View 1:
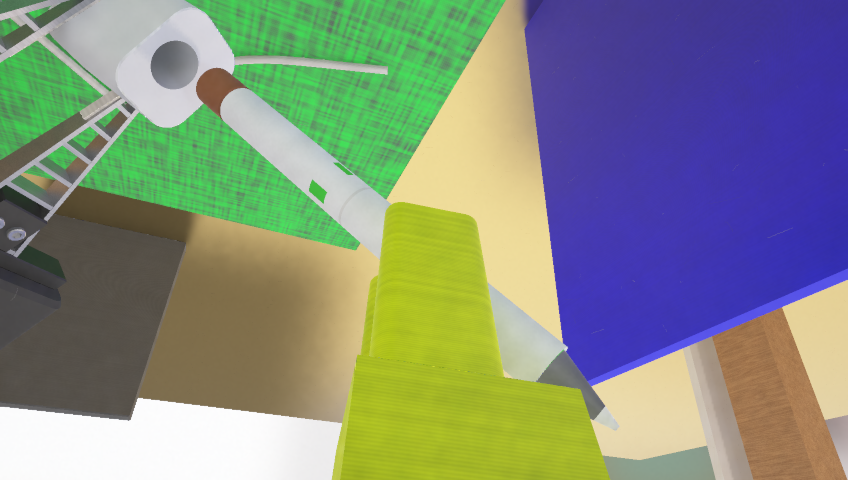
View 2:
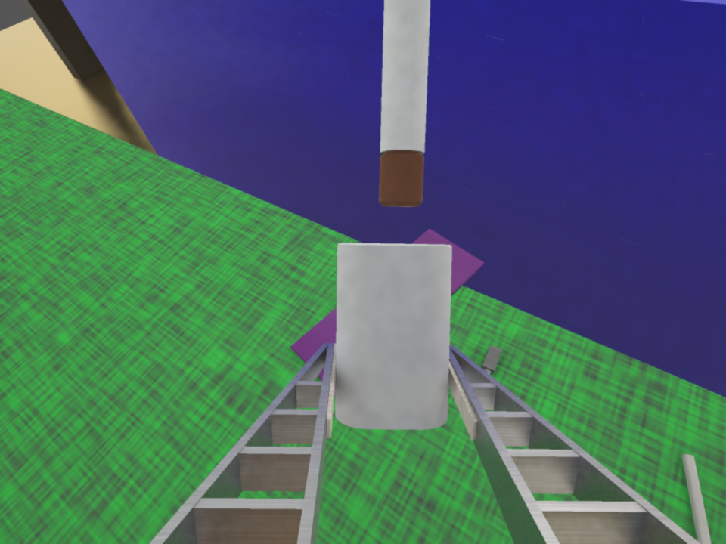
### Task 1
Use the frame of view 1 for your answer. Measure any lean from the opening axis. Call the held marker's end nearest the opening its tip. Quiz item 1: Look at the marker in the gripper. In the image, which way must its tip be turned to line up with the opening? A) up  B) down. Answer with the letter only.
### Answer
B

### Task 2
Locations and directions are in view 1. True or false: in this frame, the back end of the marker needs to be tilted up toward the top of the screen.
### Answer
True

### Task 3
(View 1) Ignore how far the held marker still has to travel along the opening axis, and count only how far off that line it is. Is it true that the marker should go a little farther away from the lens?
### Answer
No

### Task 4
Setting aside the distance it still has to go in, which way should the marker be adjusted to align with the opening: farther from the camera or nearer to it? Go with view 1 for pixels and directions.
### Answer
Nearer
